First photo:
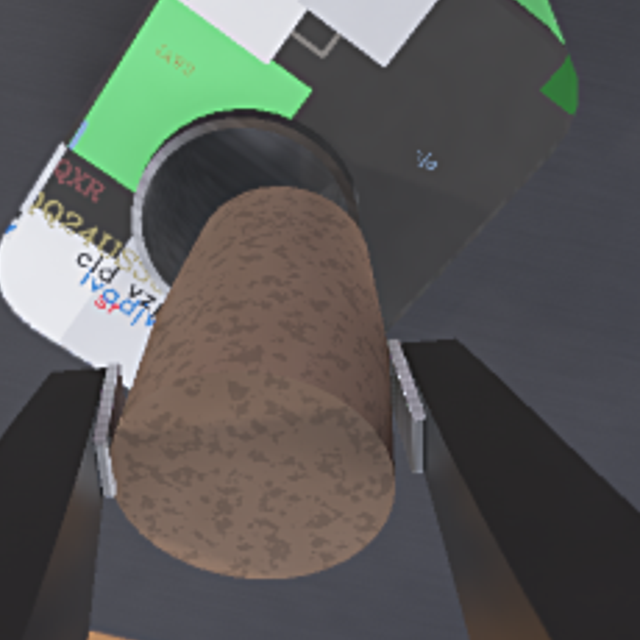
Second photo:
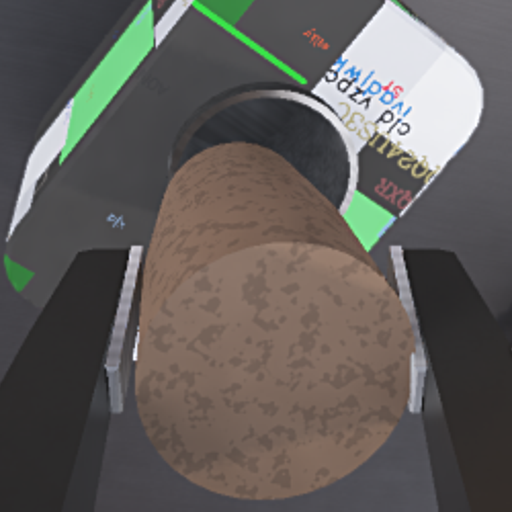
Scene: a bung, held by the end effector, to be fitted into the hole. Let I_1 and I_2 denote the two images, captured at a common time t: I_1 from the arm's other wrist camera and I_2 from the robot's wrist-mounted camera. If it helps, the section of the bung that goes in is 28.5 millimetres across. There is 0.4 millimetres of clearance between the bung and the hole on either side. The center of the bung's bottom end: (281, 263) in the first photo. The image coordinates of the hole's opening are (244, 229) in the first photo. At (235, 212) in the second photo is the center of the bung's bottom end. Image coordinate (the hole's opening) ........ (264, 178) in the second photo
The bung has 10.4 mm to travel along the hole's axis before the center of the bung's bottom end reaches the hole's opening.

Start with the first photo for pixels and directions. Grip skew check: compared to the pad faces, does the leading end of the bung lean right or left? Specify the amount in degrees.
8° right
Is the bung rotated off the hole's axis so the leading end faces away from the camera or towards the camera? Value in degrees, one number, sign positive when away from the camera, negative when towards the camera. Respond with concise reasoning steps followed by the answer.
If it were straight, the bung would be seen about 27° from end-on
It's seen about 34° from end-on
Its back end leans 34 - 27 = 7° away from the camera, so its leading end points towards the camera
Answer: -7
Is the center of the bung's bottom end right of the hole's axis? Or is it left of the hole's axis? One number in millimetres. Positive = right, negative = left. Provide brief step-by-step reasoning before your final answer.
Leading end at (281, 263), hole at (244, 229)
Gap along the axis ≈ 10.4 mm
Pushed straight in, it lands at (288, 229)
Its miss has a component of 42.6 px right
Scale that way ≈ 7.17 px/mm
Offset = 42.6 / 7.17 = 5.9 mm
Answer: +5.9
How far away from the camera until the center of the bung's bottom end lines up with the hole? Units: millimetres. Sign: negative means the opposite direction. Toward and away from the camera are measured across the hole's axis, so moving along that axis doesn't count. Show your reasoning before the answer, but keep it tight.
The first photo: leading end at (281, 263), hole at (244, 229)
The second photo: leading end at (235, 212), hole at (264, 178)
Let g be the gap along the axis, d the offset away from the first photo's camera, and s the offset to the right in the first photo
s ≈ 5.9 mm
In the first photo it looks 3.0 mm out along the axis: 0.44 g + 0.9 d - 0.04 s = 3.0
In the second photo it looks 3.7 mm out along the axis: 0.49 g - 0.76 d - 0.43 s = 3.7
Solving: g = 10.4 mm, d = -1.5 mm
Answer: +1.5
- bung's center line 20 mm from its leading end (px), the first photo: (268, 356)
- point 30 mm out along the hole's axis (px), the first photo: (216, 338)
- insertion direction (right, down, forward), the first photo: [0.13, -0.58, 0.80]
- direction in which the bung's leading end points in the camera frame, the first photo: [0.12, -0.67, 0.73]
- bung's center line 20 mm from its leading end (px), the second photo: (252, 275)
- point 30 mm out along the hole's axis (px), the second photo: (296, 286)
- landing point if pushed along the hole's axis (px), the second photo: (228, 180)
